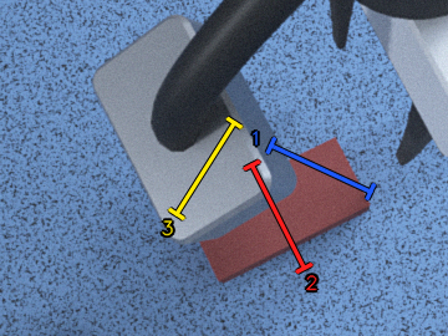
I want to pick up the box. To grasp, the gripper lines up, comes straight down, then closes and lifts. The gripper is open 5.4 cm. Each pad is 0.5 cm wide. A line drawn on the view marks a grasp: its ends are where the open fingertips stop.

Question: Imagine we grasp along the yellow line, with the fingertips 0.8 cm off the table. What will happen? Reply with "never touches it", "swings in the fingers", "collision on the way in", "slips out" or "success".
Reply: never touches it
